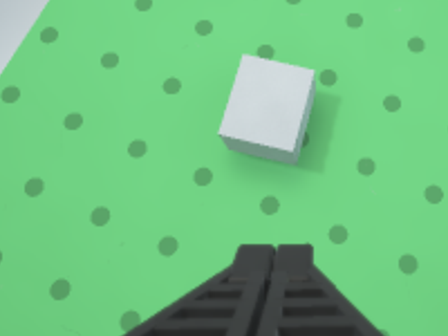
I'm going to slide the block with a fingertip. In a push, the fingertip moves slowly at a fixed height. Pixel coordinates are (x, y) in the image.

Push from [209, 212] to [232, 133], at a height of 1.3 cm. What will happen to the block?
It slides, and turns clockwise by about 10° (seen from above).
